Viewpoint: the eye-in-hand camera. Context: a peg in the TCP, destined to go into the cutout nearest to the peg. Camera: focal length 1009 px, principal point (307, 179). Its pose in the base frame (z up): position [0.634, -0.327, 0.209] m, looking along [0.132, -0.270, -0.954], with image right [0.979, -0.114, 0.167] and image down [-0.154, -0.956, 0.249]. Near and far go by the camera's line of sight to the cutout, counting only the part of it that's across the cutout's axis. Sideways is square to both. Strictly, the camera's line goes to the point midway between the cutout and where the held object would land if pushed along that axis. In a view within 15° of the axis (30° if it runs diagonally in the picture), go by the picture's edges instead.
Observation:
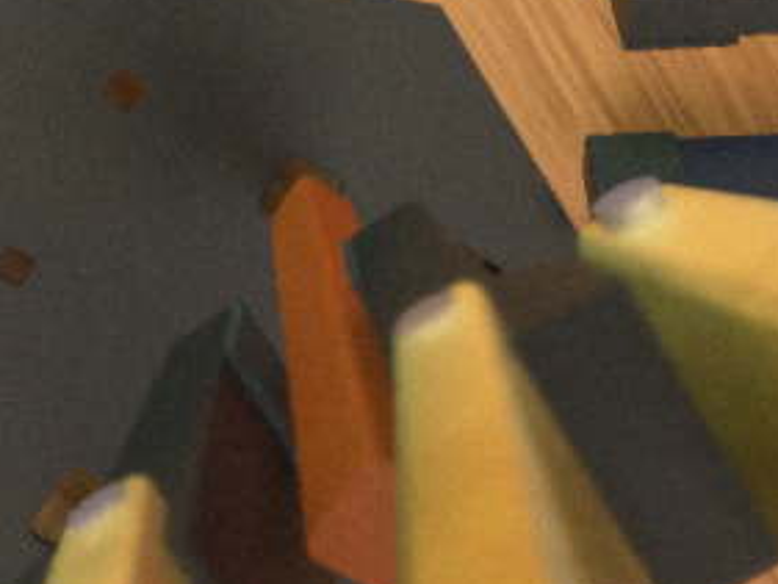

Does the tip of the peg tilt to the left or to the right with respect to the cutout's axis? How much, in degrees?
Right, 5°
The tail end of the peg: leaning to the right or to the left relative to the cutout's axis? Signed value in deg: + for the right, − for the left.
-5
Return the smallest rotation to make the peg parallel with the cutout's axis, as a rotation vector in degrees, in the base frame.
[0, 6, 0]
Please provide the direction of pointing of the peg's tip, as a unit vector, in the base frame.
[0.10, 0.01, -1.00]
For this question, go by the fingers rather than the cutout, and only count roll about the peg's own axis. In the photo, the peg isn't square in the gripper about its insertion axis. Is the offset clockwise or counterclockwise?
Counterclockwise
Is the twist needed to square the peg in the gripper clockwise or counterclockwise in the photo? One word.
clockwise
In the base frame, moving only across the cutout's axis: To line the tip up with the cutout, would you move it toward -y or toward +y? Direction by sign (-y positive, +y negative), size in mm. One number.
0.2
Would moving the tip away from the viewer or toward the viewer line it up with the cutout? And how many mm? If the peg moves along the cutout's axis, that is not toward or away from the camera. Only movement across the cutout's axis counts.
Away, 0.2 mm
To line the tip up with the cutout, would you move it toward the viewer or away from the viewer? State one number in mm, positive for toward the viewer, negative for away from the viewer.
-0.2
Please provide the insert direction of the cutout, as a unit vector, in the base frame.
[0.00, 0.00, -1.00]
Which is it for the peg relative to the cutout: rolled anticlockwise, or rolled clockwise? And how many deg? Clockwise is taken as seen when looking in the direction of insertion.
0°
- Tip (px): (311, 215)
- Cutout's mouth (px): (302, 198)
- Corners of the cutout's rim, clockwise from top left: (293, 153), (348, 187), (311, 242), (255, 209)
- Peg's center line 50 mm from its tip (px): (341, 340)
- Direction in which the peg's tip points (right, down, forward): [-0.07, -0.27, 0.96]
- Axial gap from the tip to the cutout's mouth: 11.0 mm
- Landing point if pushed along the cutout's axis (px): (301, 198)
